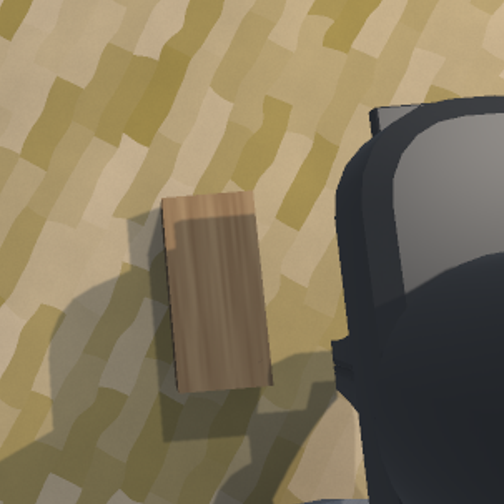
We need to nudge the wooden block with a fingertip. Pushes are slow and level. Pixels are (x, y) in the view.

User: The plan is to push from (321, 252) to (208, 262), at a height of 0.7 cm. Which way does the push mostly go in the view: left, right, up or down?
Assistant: left

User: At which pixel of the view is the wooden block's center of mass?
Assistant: (213, 290)

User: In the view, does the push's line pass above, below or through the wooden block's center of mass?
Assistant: Above it

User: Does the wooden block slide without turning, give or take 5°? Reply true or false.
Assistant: false
